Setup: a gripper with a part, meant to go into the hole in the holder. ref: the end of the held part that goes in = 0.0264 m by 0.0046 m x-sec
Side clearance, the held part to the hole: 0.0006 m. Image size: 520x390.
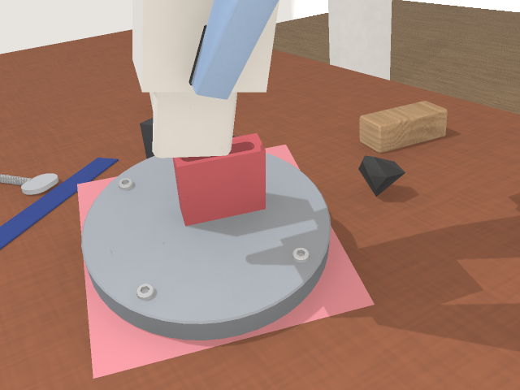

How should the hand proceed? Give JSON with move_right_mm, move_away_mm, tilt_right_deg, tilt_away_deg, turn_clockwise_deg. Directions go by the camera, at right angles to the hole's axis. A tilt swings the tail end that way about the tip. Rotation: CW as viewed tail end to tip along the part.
{"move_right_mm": 9.2, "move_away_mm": 15.0, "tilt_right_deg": -9, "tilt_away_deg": -8, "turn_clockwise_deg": 0}
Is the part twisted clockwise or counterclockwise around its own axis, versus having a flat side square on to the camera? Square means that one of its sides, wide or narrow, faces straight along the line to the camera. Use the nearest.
Counterclockwise
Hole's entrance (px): [218, 149]
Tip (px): [192, 153]
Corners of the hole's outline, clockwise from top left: [180, 151], [251, 138], [255, 147], [183, 160]
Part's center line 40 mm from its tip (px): [200, 34]
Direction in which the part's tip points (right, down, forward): [-0.13, 0.83, 0.54]
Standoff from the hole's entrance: 11 mm
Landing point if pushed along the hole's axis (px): [195, 178]
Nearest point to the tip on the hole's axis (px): [216, 125]
